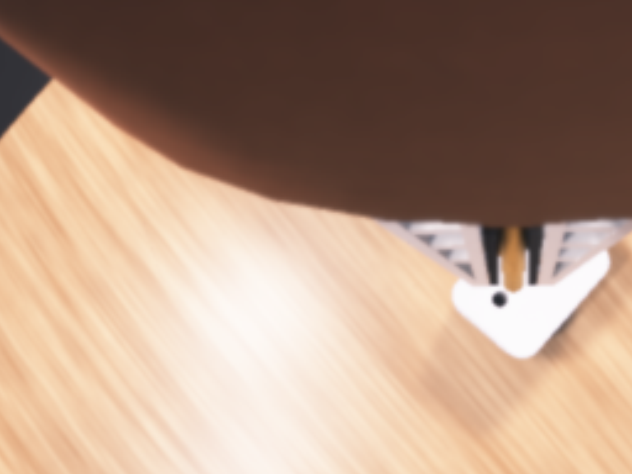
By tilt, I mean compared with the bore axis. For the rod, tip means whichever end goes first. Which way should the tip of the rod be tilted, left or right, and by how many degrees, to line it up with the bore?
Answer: Left, 4 degrees
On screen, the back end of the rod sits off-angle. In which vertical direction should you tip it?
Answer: Down
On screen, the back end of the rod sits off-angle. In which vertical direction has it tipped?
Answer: Up
